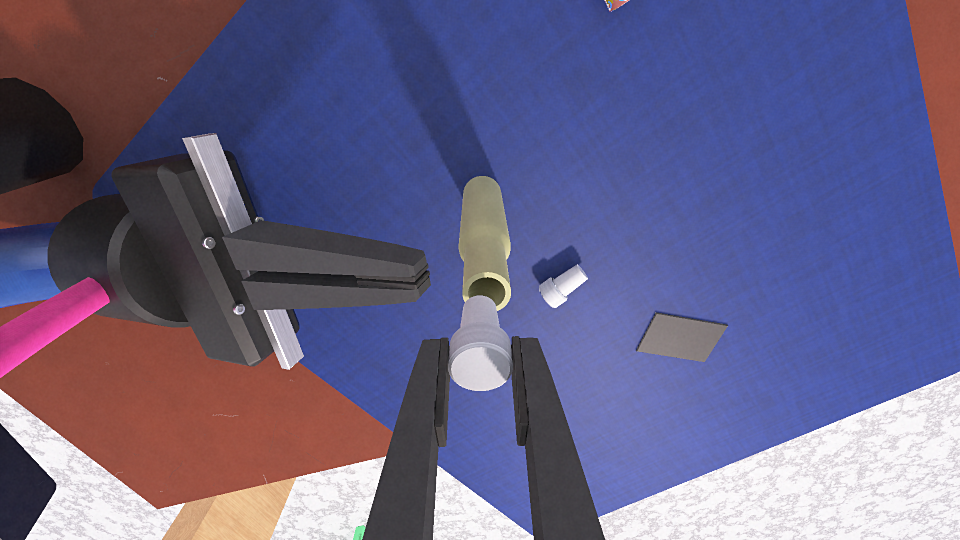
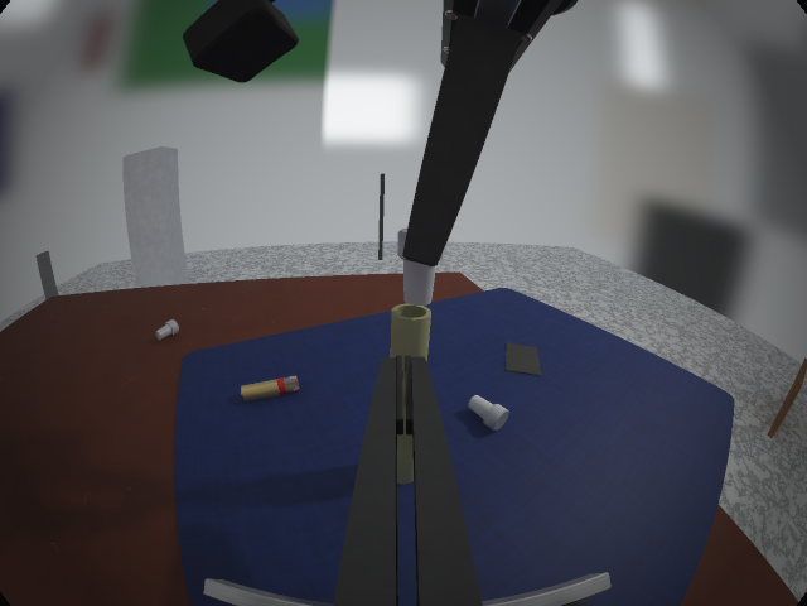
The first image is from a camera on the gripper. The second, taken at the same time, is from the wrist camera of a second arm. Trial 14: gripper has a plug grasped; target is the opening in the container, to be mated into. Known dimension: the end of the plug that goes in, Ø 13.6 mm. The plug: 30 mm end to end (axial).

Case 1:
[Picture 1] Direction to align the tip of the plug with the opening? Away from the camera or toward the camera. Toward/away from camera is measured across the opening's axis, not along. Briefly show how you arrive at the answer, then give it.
Picture 1: tip at [479, 309], opening at [486, 293]
Picture 2: tip at [417, 300], opening at [411, 311]
Let g be the gap along the axis, d the offset away from picture 1's camera, and s the offset to the right in picture 1
s ≈ -2.7 mm
In picture 1 it looks 5.6 mm out along the axis: 0.54 g + 0.84 d + 0.01 s = 5.6
In picture 2 it looks 4.9 mm out along the axis: 0.92 g - 0.01 d + 0.4 s = 4.9
Solving: g = 6.5 mm, d = 2.5 mm
Answer: Toward
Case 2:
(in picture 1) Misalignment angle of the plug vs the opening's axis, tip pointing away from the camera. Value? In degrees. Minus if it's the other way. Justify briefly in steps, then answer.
If it were straight, the plug would be seen about 35° from end-on
It's seen about 35° from end-on
Its rear end leans 35 - 35 = 0°
Answer: 0
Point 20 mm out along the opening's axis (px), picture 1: [488, 326]
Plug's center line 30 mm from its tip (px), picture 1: [480, 369]
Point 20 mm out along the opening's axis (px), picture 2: [413, 268]
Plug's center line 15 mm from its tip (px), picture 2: [419, 267]
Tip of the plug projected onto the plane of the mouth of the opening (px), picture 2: [416, 314]
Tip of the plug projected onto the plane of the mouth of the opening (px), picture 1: [479, 299]
